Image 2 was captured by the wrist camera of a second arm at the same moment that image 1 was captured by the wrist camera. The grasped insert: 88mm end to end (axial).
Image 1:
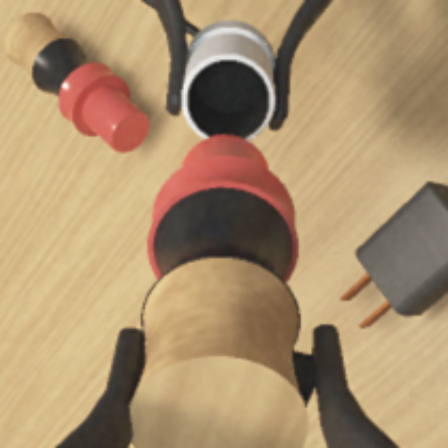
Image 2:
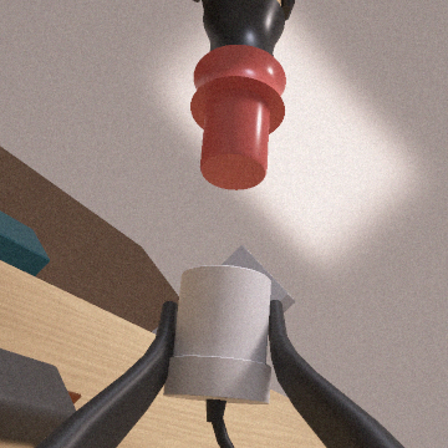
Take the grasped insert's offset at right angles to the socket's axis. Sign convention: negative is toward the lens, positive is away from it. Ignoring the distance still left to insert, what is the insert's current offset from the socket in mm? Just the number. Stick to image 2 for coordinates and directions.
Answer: 6.3
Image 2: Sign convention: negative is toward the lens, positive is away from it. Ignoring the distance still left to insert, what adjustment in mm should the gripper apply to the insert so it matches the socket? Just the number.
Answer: -6.3
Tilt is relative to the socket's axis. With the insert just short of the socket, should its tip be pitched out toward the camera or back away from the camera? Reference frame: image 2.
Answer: Back away from the camera
